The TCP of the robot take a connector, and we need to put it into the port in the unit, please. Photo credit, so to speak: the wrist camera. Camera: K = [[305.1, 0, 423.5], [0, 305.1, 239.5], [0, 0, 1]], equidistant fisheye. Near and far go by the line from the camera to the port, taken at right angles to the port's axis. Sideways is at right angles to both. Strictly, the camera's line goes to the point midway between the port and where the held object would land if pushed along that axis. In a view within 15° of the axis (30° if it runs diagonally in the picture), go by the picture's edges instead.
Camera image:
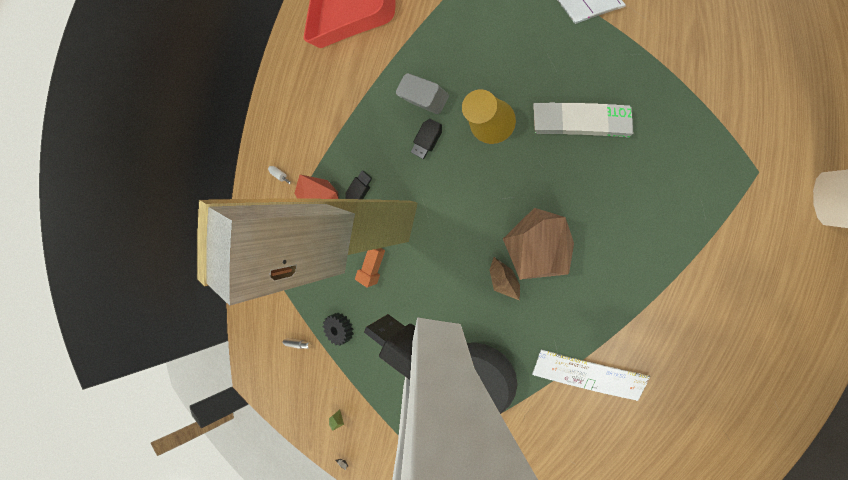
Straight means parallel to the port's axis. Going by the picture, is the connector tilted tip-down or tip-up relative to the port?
tip-up
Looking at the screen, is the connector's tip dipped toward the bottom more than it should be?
No
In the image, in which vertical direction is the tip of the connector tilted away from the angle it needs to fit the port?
Up
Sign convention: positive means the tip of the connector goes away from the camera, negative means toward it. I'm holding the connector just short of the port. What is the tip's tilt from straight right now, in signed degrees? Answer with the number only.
-8
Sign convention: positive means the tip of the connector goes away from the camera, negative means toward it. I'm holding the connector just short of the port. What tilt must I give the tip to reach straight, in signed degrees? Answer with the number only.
8
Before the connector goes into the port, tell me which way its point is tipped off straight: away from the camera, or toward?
Toward
